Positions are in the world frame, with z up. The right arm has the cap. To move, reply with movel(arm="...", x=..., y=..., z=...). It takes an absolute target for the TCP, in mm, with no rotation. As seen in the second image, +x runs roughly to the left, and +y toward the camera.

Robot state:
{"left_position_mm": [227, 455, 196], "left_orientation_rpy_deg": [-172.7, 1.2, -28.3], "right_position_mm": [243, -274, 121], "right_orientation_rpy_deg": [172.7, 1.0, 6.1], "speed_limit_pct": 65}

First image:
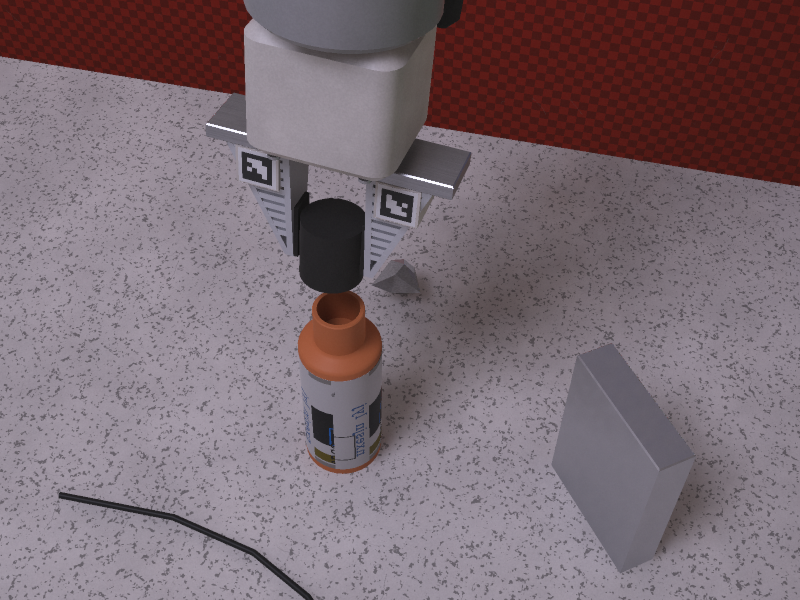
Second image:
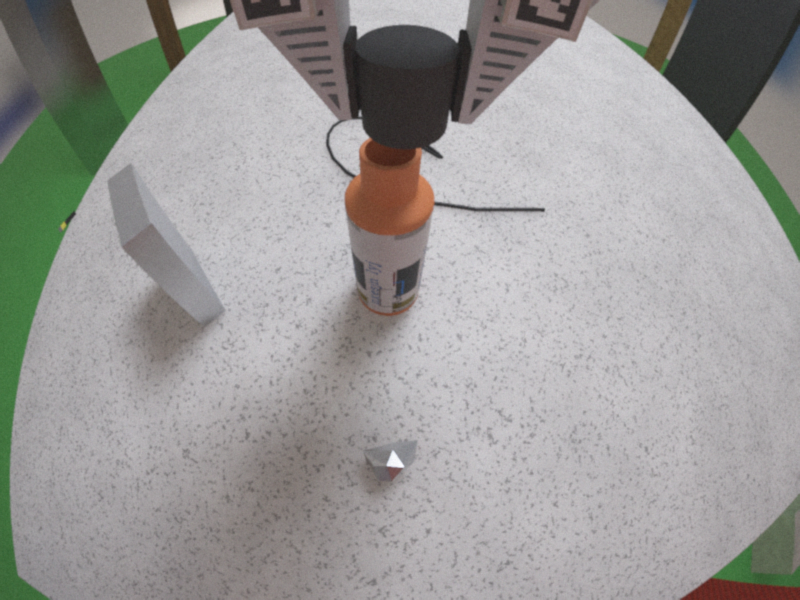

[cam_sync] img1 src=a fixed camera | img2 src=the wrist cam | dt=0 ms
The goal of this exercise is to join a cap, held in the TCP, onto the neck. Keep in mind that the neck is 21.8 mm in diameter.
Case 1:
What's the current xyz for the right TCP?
[243, -274, 121]
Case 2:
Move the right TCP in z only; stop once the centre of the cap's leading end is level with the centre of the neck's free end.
movel(arm="right", x=243, y=-274, z=106)
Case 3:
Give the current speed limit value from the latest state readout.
65%
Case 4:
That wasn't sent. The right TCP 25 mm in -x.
movel(arm="right", x=218, y=-274, z=121)
